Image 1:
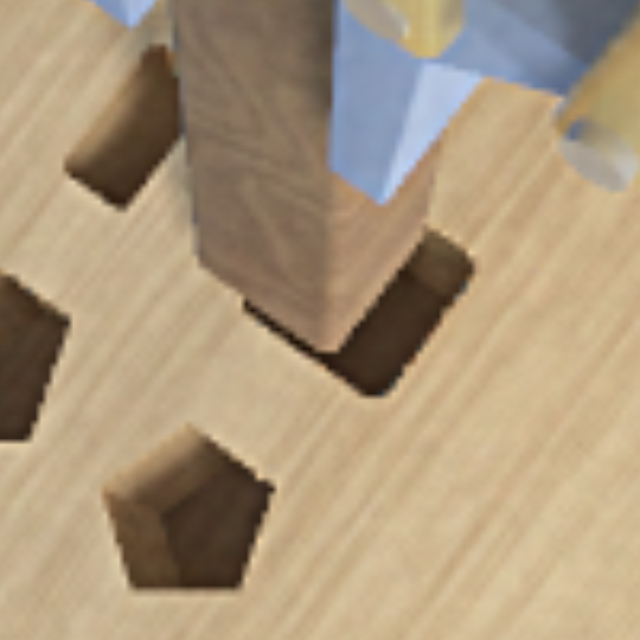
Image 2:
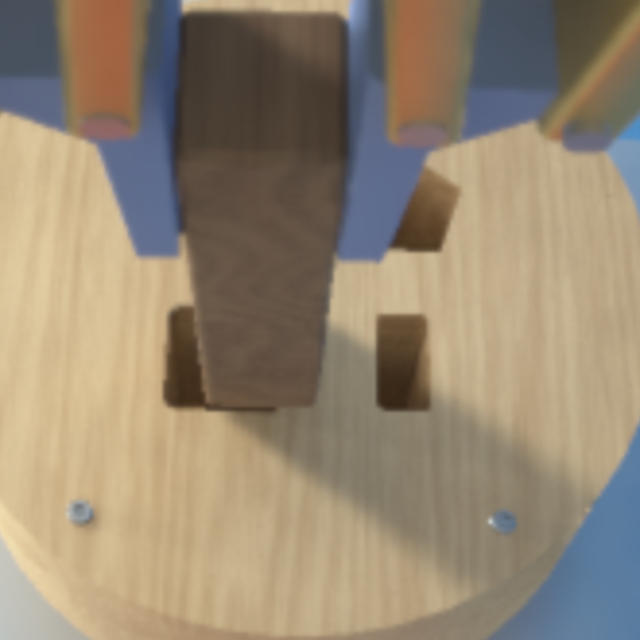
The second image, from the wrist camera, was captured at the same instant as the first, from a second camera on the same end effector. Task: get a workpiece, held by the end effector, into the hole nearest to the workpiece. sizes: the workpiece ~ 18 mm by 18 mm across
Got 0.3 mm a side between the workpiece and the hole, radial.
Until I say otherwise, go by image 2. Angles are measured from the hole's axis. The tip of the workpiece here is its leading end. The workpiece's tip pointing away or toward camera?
away

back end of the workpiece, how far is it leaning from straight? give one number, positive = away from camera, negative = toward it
-9°

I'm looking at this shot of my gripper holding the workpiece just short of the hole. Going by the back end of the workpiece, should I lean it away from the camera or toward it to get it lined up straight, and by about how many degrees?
Away from the camera, 9°

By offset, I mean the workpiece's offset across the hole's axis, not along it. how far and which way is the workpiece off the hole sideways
6.1 mm right
